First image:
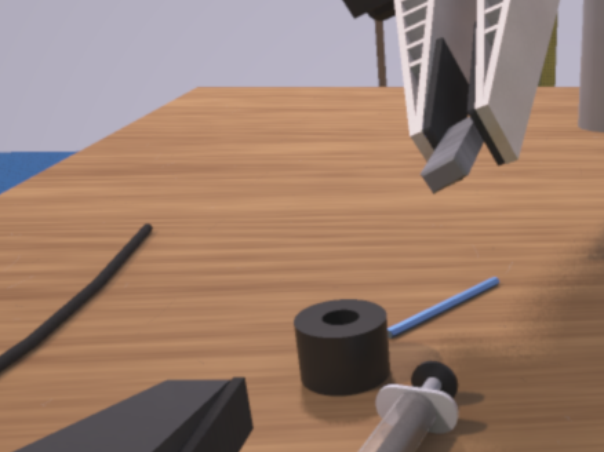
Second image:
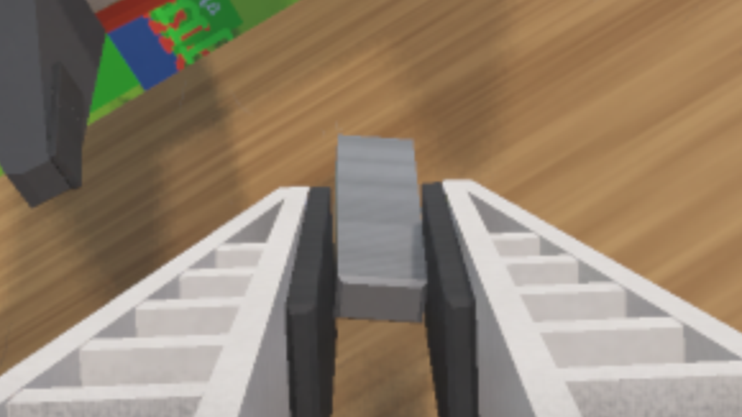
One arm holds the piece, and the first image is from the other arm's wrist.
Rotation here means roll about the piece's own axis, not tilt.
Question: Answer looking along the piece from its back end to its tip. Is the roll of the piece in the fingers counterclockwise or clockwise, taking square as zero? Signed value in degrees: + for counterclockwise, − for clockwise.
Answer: -7

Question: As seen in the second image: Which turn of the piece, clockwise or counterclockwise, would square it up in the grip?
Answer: Counterclockwise

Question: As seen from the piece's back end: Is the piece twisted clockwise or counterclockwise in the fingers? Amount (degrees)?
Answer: Clockwise, 7 degrees

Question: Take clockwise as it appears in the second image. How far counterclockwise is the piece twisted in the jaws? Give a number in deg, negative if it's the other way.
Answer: -7
